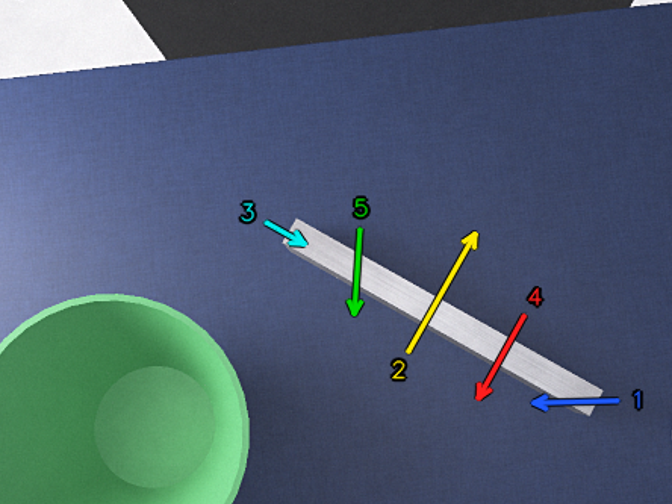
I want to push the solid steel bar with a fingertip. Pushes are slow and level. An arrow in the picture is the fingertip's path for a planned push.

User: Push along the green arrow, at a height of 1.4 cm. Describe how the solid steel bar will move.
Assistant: It slides, and turns counterclockwise by about 20° (seen from above).
